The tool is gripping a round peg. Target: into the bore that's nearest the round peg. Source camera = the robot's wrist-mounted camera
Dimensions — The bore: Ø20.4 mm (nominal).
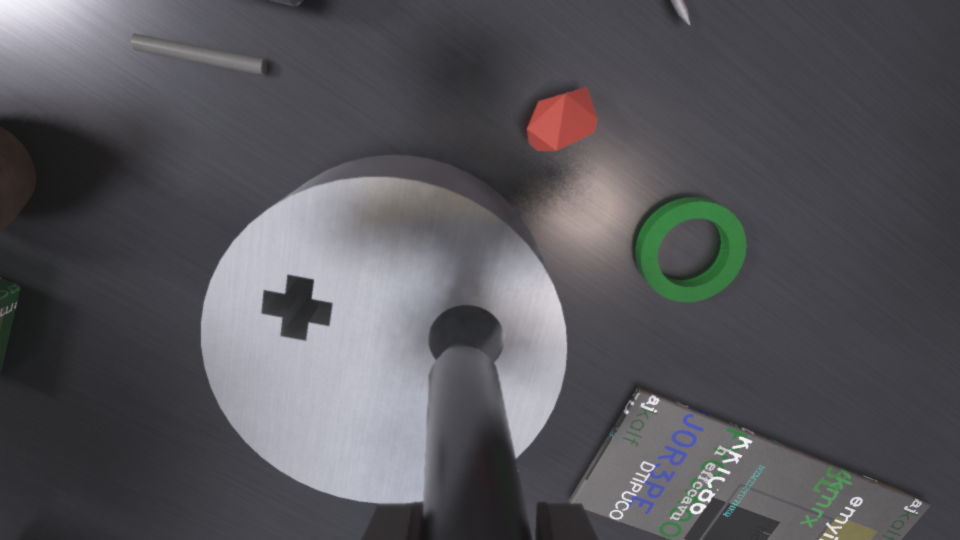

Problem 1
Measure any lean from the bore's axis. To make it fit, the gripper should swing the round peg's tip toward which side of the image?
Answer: Right
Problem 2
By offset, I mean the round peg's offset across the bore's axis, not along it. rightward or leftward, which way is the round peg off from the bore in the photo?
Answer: leftward
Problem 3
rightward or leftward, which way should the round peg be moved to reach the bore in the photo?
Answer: rightward
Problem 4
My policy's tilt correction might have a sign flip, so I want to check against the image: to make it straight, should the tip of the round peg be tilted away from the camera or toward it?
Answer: The tip should be tilted toward the camera.
